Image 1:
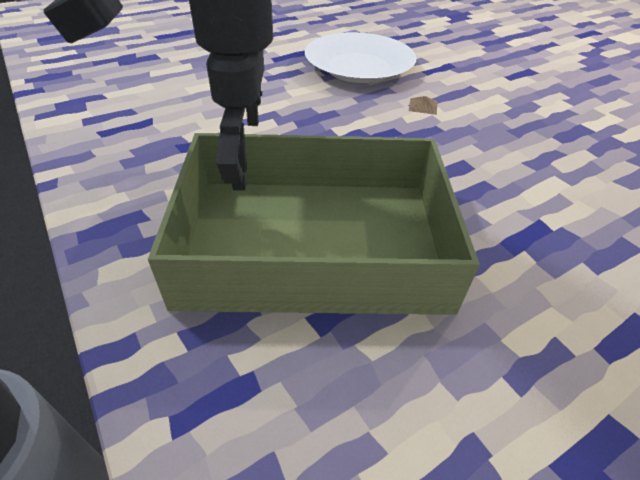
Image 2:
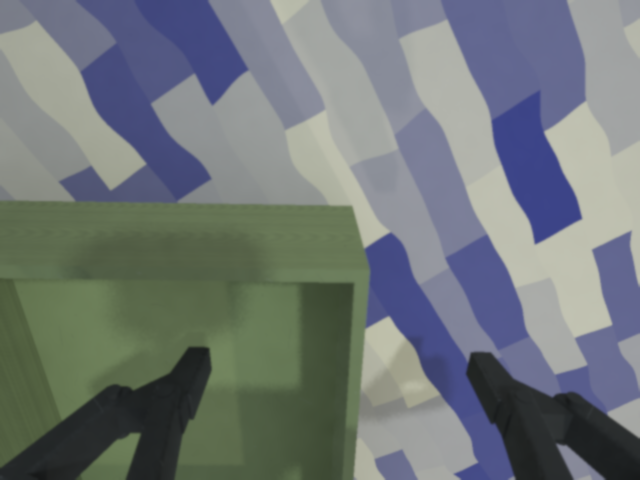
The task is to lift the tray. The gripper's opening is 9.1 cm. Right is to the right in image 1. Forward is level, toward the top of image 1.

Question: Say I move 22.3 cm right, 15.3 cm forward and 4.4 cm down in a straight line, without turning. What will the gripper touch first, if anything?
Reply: The tray
